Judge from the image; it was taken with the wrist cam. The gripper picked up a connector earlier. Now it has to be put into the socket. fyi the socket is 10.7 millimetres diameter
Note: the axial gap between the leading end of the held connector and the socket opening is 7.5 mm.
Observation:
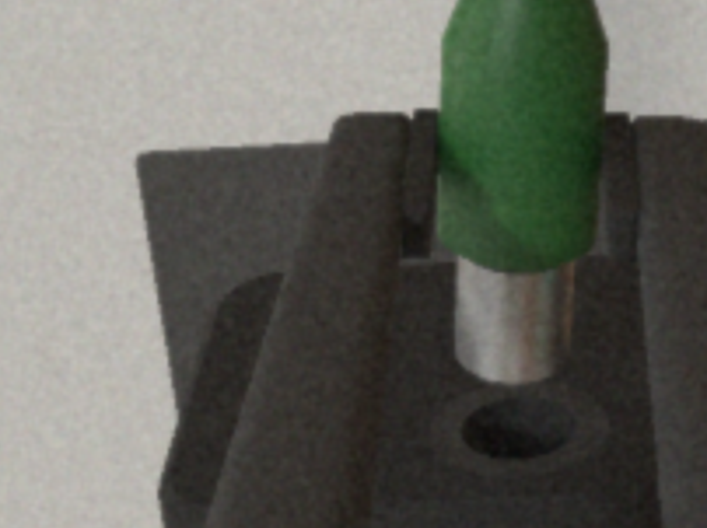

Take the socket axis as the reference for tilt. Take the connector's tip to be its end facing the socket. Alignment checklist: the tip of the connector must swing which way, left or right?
right

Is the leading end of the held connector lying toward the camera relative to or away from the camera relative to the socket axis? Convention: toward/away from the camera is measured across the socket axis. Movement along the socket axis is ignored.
Toward

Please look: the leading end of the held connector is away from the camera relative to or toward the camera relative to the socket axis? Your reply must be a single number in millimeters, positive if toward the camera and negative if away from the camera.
1.4

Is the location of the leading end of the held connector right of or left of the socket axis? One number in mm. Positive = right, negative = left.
-0.2

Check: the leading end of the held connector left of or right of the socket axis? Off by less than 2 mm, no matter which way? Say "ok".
ok

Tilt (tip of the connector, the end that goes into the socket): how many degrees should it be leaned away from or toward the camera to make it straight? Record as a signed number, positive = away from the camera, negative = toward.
-2.8°

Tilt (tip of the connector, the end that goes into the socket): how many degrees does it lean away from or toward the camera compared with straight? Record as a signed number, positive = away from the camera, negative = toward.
2.8°
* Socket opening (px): [518, 428]
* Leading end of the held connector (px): [511, 365]
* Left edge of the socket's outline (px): [460, 432]
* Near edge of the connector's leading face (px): [513, 387]
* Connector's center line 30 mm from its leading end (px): [524, 62]
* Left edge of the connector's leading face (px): [471, 365]
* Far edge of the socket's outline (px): [516, 397]
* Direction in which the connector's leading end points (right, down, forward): [-0.03, 0.90, 0.42]
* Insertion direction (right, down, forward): [0.07, 0.92, 0.38]
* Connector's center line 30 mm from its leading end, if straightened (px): [487, 56]
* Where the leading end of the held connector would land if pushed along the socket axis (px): [517, 436]
